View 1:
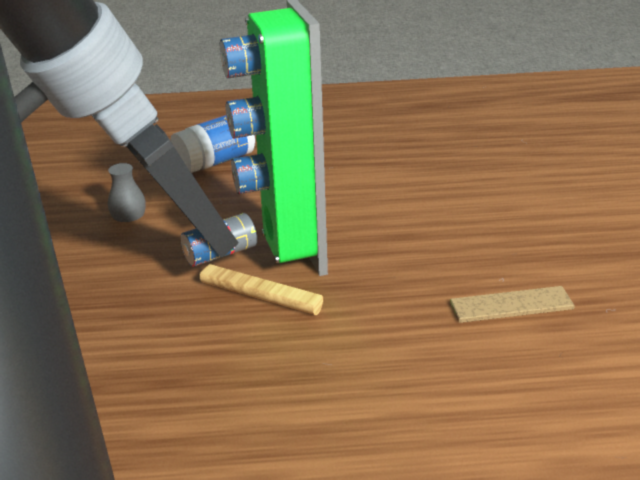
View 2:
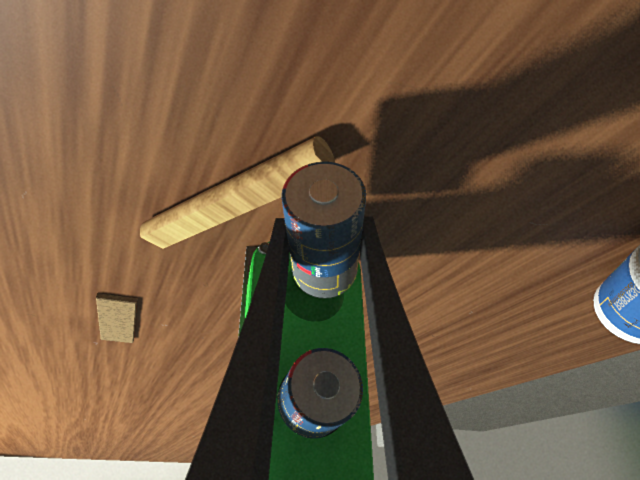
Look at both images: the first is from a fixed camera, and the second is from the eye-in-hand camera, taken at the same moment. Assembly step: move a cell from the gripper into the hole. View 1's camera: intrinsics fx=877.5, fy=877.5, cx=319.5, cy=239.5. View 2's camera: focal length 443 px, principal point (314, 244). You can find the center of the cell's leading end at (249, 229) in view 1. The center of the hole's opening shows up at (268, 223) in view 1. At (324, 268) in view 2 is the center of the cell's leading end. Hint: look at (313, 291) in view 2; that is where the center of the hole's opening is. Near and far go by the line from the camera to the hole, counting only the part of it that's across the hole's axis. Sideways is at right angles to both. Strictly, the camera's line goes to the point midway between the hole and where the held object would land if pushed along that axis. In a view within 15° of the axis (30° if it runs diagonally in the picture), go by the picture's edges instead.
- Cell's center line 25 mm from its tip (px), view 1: (218, 239)
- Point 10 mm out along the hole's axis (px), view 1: (255, 225)
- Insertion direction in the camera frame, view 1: [0.95, -0.19, 0.24]
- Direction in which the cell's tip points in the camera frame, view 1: [0.86, -0.30, 0.41]
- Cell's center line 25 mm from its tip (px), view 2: (324, 236)
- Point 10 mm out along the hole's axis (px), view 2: (317, 281)
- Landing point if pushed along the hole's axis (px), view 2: (317, 284)
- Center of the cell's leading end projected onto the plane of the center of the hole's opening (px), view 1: (268, 225)
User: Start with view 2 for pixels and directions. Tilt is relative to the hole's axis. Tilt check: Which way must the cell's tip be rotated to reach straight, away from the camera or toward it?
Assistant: The tip must be rotated 5.4° toward the camera.
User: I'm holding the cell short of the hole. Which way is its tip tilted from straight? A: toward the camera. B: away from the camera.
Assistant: B
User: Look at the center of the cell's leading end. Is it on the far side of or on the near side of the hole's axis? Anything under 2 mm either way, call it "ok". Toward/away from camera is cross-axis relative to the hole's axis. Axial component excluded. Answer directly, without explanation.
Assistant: Far side
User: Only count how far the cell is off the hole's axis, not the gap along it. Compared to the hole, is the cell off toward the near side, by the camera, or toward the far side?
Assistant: Toward the far side, 4 mm.
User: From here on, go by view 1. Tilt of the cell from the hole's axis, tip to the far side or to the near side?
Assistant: Far side
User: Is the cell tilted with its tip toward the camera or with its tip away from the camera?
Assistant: It's tilted 11.0° with its tip away from the camera.
